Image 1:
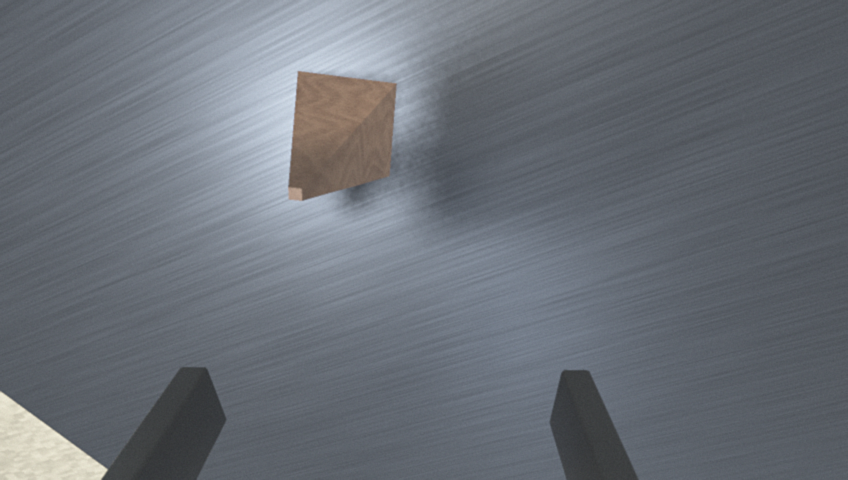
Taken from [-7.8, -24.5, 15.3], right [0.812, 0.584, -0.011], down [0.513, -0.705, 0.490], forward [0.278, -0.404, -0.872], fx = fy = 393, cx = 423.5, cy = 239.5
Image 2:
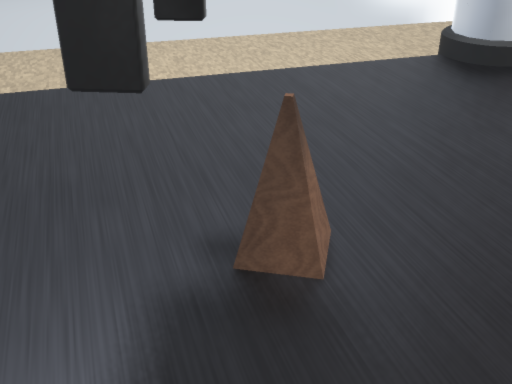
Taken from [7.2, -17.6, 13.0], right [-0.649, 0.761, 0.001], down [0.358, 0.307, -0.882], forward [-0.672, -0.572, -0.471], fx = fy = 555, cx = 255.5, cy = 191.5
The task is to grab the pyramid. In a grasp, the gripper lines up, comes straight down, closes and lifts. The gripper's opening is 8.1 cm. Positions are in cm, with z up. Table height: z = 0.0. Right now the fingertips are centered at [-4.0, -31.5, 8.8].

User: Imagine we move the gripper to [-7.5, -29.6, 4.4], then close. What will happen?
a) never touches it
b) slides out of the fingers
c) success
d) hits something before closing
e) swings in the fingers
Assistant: c

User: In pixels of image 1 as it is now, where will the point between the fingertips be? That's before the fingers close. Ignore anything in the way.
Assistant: [337, 186]

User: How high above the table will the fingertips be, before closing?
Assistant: 4.4 cm

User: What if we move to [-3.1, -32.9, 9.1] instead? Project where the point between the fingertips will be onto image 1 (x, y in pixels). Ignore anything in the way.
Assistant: [384, 448]

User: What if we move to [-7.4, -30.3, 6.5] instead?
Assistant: [308, 239]
